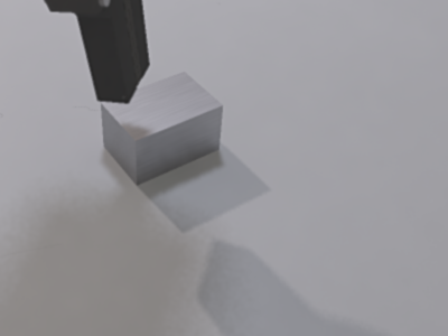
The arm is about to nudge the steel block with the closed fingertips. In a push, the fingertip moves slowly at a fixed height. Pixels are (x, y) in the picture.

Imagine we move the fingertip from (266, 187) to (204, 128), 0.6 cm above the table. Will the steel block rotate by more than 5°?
Yes.
